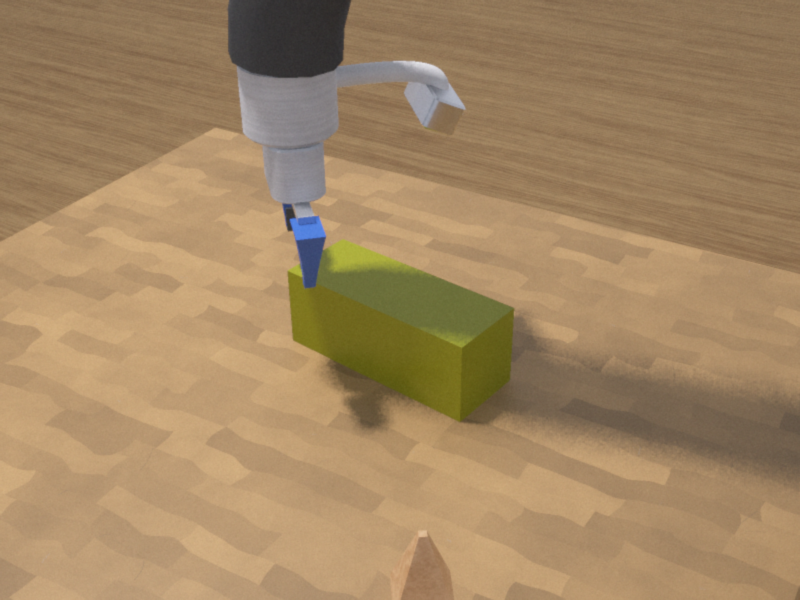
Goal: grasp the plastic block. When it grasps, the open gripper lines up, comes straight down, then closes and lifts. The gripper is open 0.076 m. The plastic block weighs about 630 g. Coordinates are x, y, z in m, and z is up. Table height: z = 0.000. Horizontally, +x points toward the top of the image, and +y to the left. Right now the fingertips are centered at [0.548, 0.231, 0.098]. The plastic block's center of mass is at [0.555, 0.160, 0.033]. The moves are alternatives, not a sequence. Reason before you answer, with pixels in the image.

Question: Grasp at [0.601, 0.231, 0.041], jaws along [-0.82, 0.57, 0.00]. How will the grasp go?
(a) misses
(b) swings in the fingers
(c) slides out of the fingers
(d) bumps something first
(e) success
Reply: Open fingertips: [278, 306] and [338, 265]
Their height above the table: 0.041 m
Way in: a finger hits the plastic block at [340, 240].
Answer: d

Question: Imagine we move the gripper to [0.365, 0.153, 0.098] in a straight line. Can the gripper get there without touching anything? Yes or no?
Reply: Path of the gripper's tip: [300, 255] to [408, 413]
Height above the table: 0.098 m to 0.098 m
Nothing is in the way.
Answer: Yes

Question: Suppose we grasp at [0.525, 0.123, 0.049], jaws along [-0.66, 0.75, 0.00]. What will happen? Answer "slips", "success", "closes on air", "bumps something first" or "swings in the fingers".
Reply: Open fingertips: [409, 349] and [485, 310]
Their height above the table: 0.049 m
Way in: clear.
The fingers overlap it by 0.017 m from their tips.
Width at the pads: 0.065 m
Once gripped, the pads press on it about 10° from head-on.
Weight: about 630 g
Center of mass: [397, 325], 0.049 m horizontally from the middle of where it's gripped
That's more twist than the pads can resist.
Answer: swings in the fingers

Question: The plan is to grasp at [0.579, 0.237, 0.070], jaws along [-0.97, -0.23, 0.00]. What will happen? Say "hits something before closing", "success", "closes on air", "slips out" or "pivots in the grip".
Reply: Open fingertips: [290, 244] and [304, 293]
Their height above the table: 0.070 m
Way in: clear.
Between the pads: nothing. They close 0.005 m short of it.
Answer: closes on air

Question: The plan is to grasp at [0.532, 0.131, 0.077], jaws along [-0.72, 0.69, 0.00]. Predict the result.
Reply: Open fingertips: [402, 313] and [472, 272]
Their height above the table: 0.077 m
Way in: clear.
Between the pads: nothing. They close 0.011 m short of it.
Answer: The fingers miss it, and close on air.
